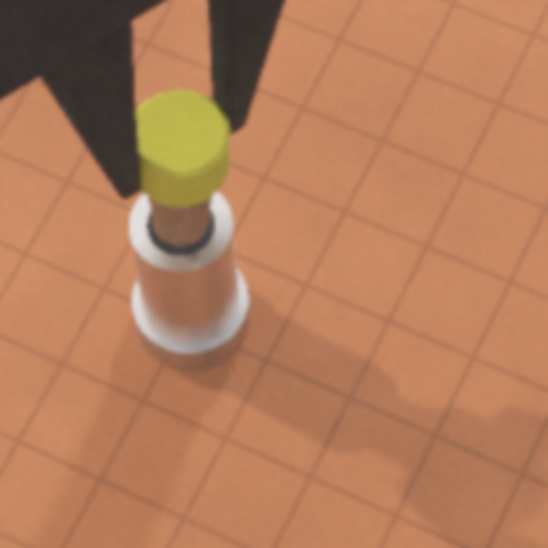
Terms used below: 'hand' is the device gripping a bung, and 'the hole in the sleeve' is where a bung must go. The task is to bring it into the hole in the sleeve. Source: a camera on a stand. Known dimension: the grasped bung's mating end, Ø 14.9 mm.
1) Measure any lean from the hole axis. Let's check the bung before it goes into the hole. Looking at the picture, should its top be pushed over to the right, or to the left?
Left
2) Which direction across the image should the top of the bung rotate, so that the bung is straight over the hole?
Left
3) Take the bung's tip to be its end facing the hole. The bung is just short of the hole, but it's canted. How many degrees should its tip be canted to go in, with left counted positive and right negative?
-3°
